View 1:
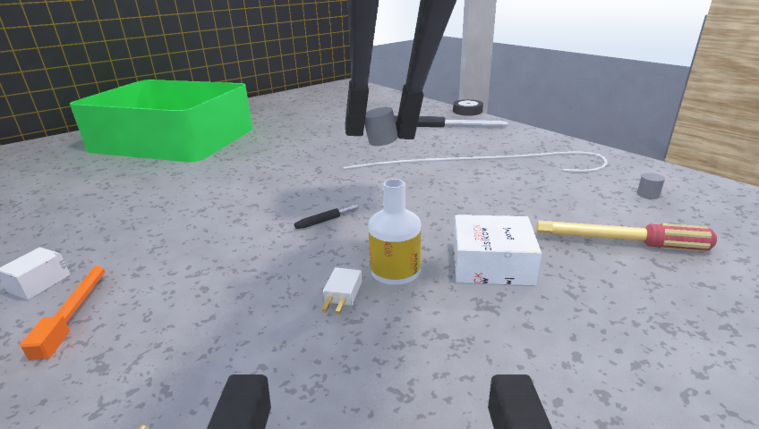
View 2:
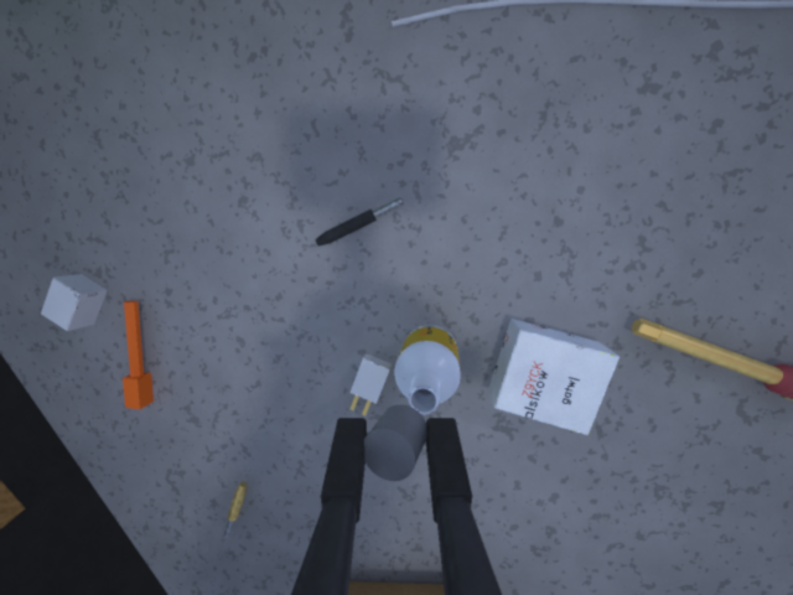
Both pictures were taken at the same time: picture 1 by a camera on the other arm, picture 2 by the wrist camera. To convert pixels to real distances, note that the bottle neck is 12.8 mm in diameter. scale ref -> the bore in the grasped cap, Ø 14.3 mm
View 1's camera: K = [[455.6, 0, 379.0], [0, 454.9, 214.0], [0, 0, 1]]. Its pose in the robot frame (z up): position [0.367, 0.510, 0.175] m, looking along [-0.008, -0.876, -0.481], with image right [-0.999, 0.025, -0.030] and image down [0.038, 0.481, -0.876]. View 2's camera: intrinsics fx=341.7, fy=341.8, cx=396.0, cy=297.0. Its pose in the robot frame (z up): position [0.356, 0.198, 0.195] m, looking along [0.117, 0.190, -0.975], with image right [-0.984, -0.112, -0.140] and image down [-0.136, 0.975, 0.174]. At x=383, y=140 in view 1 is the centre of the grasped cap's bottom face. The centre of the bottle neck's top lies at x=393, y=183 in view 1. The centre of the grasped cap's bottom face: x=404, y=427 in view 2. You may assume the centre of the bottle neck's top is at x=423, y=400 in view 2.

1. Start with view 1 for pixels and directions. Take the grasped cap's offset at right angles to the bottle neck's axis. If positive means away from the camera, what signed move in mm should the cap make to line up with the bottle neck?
-2.0 mm
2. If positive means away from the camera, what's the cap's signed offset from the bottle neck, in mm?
+2.0 mm
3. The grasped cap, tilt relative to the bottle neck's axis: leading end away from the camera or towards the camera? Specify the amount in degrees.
0 deg
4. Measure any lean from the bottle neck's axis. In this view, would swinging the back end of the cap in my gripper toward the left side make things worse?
Yes
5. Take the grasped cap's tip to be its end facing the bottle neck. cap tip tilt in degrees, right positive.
10
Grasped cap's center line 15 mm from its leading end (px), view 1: x=378, y=114
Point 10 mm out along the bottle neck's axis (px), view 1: x=393, y=167
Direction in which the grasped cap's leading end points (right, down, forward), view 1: [0.21, 0.85, 0.48]
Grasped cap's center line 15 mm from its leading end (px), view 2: x=389, y=452
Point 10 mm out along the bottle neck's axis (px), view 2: x=421, y=412
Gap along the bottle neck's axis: 25.9 mm
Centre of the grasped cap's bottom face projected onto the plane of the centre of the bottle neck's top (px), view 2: x=411, y=393
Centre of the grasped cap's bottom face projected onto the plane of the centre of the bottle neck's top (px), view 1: x=384, y=181
